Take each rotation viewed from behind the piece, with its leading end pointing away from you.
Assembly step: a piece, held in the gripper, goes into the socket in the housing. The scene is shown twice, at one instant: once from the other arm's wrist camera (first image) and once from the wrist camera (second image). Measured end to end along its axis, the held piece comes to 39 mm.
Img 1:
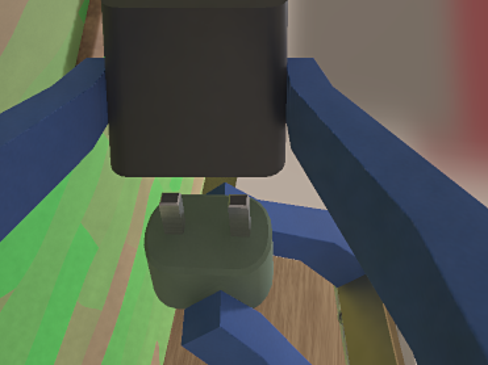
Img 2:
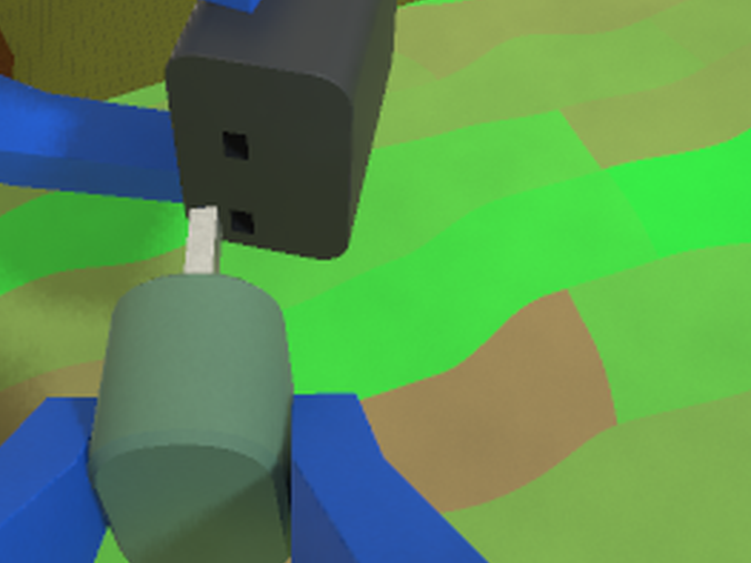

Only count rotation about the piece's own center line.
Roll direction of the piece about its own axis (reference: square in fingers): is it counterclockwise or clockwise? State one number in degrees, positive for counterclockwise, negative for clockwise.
4

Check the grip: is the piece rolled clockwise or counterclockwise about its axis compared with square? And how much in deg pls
Counterclockwise, 4°

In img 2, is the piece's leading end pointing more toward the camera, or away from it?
Away
